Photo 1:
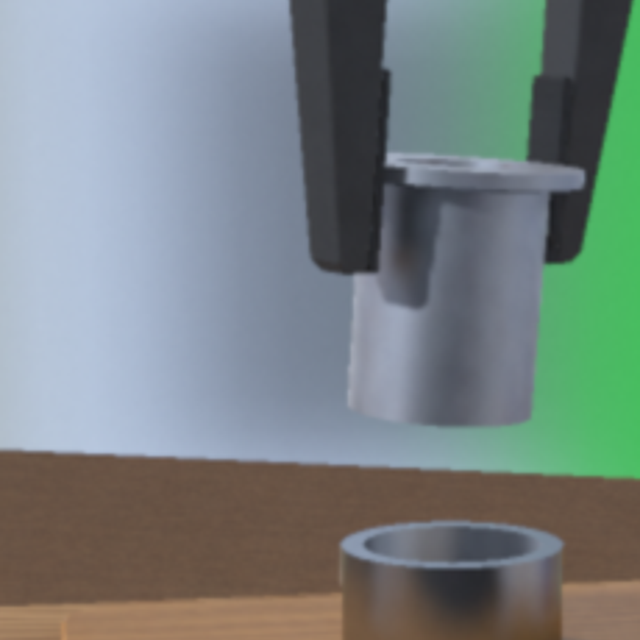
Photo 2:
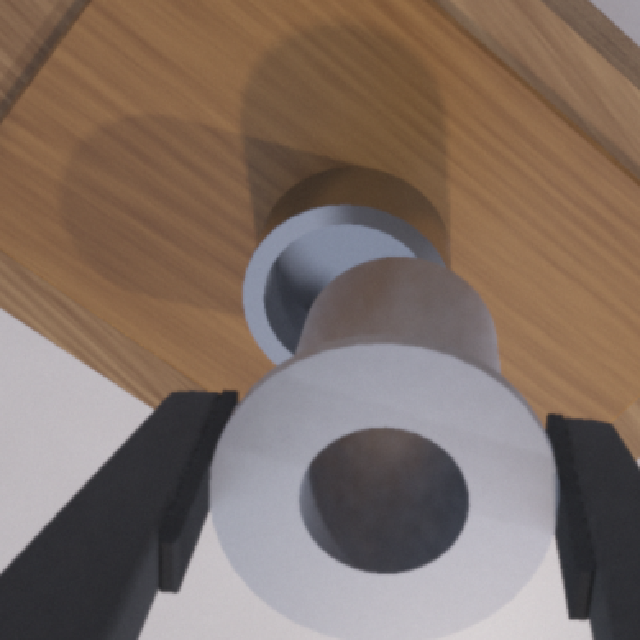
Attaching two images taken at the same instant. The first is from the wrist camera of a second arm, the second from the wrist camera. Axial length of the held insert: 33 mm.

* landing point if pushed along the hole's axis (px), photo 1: (439, 557)
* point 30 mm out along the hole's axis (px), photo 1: (451, 330)
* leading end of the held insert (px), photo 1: (439, 409)
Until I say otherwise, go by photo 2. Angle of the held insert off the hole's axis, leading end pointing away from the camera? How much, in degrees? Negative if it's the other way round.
4
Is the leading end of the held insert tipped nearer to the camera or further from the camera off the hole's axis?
further
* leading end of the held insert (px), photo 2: (399, 347)
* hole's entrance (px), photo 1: (451, 543)
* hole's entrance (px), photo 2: (348, 302)
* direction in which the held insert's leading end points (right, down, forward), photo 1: [-0.06, 0.98, 0.21]
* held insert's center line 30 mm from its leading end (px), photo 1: (455, 184)
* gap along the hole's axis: 2.03 cm
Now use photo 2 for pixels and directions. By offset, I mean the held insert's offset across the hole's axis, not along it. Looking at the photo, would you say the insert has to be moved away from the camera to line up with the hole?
Yes
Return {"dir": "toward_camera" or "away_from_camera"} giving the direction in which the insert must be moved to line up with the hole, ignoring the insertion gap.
{"dir": "away_from_camera"}
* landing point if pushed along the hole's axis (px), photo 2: (403, 275)
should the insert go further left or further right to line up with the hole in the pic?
further left
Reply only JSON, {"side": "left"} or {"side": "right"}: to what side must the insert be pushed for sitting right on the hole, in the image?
{"side": "left"}
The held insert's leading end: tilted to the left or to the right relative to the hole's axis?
right
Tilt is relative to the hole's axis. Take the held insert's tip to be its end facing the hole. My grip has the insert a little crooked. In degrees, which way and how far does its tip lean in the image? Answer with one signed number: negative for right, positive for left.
-2°
